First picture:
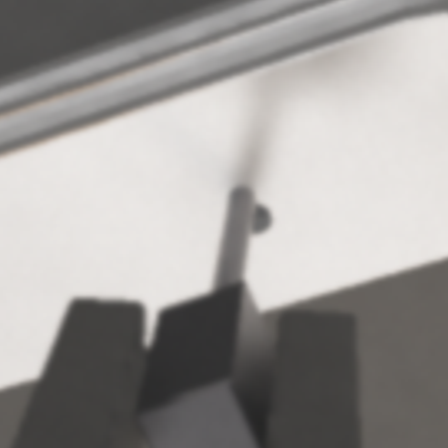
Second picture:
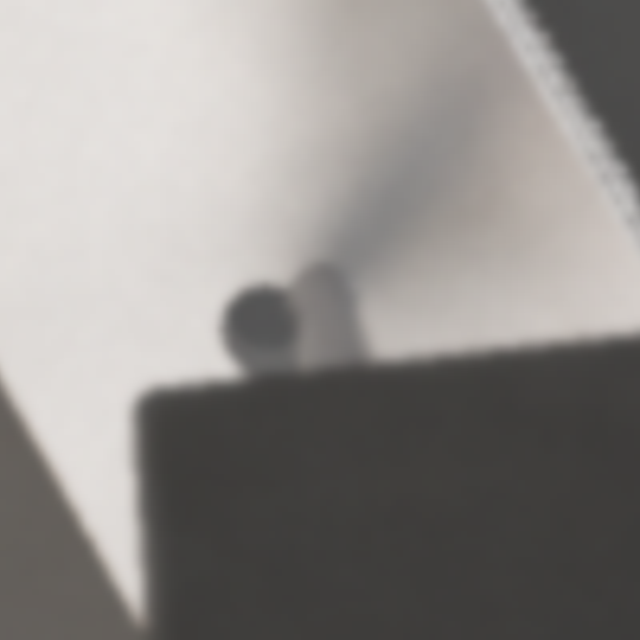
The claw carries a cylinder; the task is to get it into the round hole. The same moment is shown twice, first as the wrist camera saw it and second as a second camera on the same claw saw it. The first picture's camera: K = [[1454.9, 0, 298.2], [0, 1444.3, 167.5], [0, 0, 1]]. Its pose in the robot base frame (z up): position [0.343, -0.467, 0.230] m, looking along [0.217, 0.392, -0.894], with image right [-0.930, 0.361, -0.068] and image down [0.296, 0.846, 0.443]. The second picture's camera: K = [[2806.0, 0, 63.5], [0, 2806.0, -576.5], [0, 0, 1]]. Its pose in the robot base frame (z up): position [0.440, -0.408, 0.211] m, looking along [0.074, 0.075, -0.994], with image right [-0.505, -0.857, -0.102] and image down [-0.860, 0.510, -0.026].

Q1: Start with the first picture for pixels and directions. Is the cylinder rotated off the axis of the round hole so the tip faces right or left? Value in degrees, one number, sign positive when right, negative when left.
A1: -1
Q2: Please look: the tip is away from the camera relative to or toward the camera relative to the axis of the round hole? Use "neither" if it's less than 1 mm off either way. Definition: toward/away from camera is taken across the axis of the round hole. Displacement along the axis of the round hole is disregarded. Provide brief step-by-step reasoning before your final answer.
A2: The first picture: tip at x=242, y=197, round hole at x=254, y=218
The second picture: tip at x=320, y=295, round hole at x=266, y=330
Let g be the gap along the axis, d the offset away from the first picture's camera, and s the offset to the right in the first picture
s ≈ -2.4 mm
In the first picture it looks -2.7 mm out along the axis: 0.48 g + 0.88 d + 0.01 s = -2.7
In the second picture it looks 3.1 mm across the axis (right is positive): -1.0 d + 0.07 s = 3.1
Solving: g = 0.4 mm, d = -3.3 mm
=> Toward
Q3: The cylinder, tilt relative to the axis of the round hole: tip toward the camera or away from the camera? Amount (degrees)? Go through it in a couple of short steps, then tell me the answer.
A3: If it were straight, the cylinder would be seen about 28° from end-on
It's seen about 22° from end-on
Its rear end leans 28 - 22 = 6° toward the camera, so its tip points away from the camera
=> Away, 6°
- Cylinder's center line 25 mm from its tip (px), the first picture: x=230, y=268
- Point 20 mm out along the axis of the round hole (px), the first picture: x=240, y=287
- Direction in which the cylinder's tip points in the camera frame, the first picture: [0.03, -0.36, 0.93]
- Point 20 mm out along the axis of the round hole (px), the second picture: x=254, y=440
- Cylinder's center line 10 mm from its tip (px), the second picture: x=336, y=350
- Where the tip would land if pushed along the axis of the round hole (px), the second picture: x=320, y=294
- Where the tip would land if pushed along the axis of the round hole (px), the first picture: x=242, y=197
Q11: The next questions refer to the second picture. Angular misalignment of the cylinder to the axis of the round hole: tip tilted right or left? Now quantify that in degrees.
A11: Left, 6°
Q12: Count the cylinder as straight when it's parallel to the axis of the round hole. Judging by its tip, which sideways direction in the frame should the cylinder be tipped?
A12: Right
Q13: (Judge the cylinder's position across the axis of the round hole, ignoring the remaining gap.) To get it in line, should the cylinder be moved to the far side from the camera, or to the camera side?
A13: To the far side from the camera, 2.5 mm.
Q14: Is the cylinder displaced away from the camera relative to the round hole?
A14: No
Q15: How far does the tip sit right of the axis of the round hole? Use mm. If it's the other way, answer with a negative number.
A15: 3.1
